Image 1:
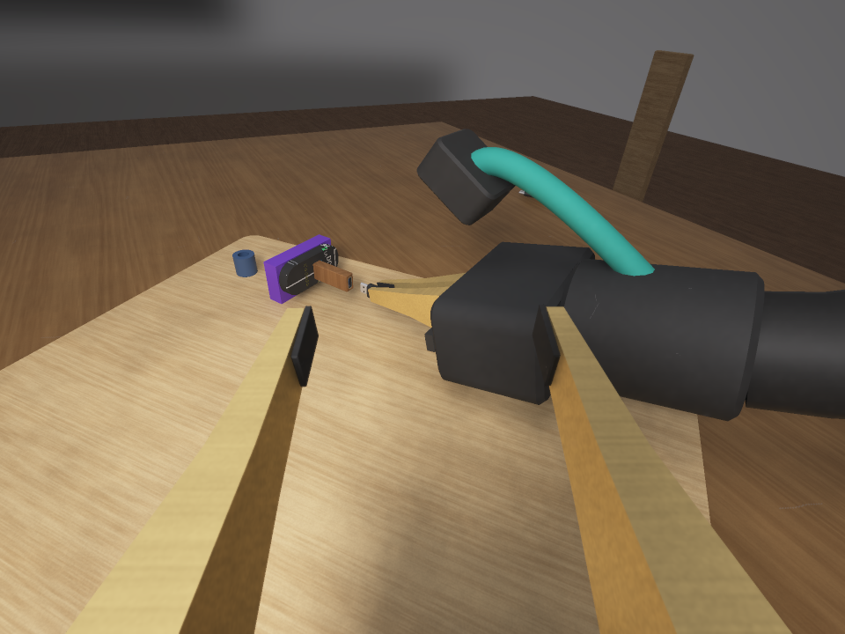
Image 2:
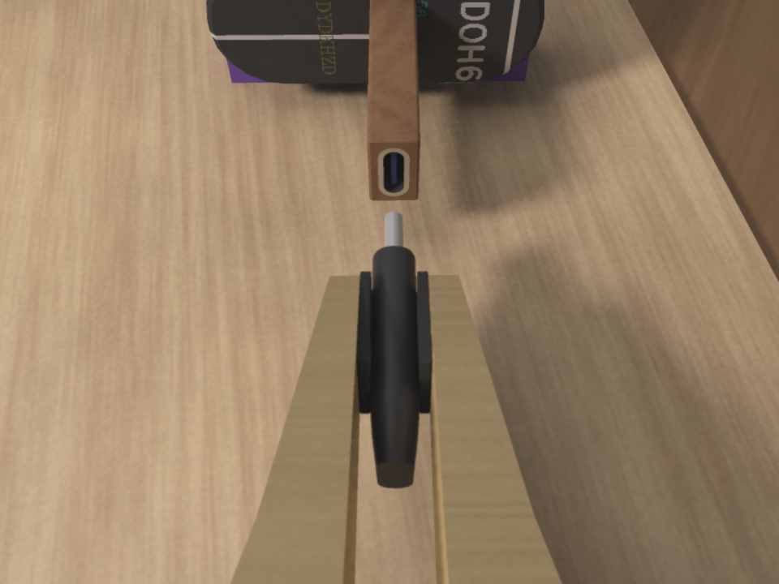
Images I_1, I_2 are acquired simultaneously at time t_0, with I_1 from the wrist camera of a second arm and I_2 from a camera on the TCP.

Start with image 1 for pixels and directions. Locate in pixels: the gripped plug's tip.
(361,287)
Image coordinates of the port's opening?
(350,282)
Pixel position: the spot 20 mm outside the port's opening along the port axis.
(371,291)
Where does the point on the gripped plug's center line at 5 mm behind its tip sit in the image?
(366,289)
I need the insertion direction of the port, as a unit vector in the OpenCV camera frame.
[-0.85, -0.34, 0.41]
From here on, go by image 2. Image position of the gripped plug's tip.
(393,229)
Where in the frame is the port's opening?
(393,172)
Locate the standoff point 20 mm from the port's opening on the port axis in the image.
(394,284)
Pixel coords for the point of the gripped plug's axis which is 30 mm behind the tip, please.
(394,426)
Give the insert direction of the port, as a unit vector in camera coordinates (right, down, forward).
[0.00, -0.83, 0.56]
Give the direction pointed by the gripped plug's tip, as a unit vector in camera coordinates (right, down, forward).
[0.00, -0.83, 0.56]
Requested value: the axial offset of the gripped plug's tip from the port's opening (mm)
10.7 mm
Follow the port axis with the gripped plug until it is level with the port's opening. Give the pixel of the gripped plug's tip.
(393,172)
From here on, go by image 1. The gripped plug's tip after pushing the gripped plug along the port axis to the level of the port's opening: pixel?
(349,282)
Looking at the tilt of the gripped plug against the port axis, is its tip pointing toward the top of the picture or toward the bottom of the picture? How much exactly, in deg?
0°
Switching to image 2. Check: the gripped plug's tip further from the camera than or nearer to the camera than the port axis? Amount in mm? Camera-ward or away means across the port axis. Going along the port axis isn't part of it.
0.0 mm
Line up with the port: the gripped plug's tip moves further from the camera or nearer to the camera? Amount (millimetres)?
0.0 mm
